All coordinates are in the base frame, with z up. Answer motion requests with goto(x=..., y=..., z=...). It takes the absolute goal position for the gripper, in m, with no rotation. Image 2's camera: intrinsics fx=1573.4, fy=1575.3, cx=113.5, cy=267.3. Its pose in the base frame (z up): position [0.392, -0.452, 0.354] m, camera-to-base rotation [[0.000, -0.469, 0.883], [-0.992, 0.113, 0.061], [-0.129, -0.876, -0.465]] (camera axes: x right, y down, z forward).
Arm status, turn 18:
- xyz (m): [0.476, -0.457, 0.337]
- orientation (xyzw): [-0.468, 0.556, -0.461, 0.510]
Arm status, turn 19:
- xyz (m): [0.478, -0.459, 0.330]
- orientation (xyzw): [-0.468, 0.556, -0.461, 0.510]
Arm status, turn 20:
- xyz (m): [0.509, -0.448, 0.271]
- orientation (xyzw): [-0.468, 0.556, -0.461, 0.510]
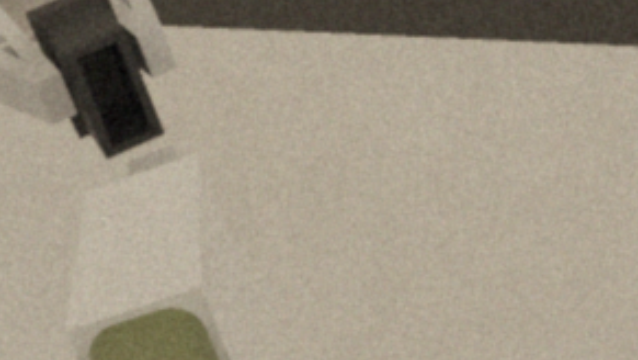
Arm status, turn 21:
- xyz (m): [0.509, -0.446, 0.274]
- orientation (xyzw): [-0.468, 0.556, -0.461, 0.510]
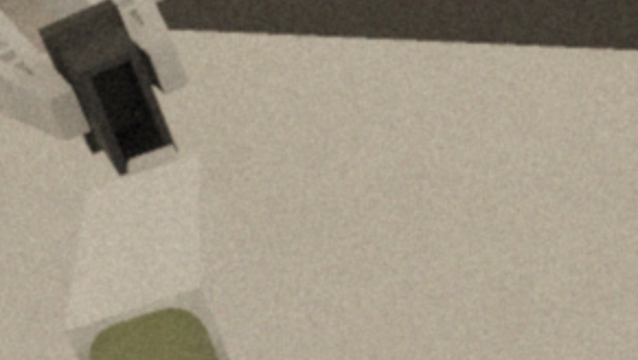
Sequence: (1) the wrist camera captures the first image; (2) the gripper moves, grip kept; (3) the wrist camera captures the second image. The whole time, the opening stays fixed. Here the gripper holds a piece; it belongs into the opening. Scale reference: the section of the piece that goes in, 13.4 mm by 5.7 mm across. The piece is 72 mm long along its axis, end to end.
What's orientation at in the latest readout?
[-0.468, 0.556, -0.461, 0.510]
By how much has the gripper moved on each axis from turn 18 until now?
[0.033, 0.011, -0.063]
